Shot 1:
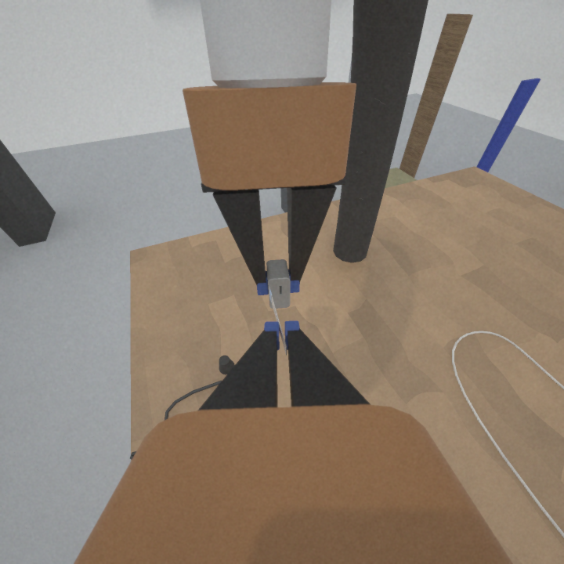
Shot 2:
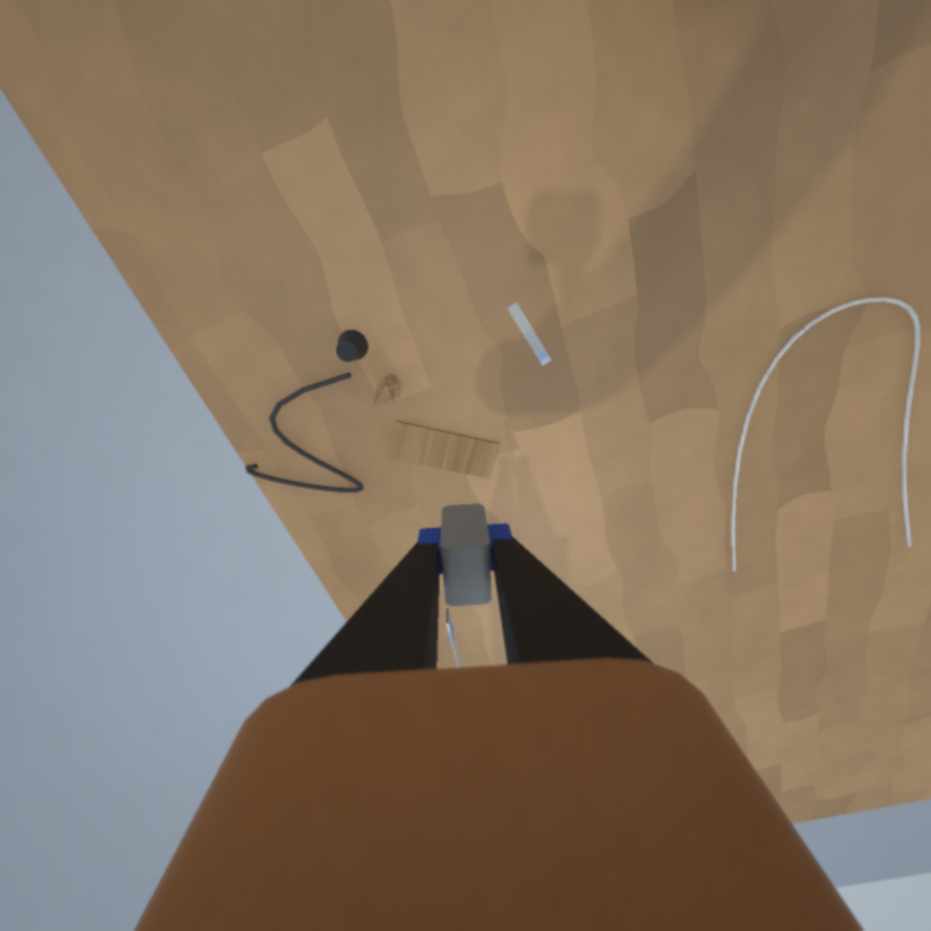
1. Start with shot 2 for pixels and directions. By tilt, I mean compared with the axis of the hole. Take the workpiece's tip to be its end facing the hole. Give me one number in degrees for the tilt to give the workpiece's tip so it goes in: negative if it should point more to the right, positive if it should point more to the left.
-8°

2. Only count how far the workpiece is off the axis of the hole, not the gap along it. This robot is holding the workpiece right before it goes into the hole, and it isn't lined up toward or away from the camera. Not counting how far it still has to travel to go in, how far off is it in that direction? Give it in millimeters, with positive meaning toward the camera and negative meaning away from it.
+7 mm

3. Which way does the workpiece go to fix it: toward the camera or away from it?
Away from the camera, 7 mm.

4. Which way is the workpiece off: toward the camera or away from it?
Toward the camera, 7 mm.

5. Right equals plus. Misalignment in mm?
-9 mm
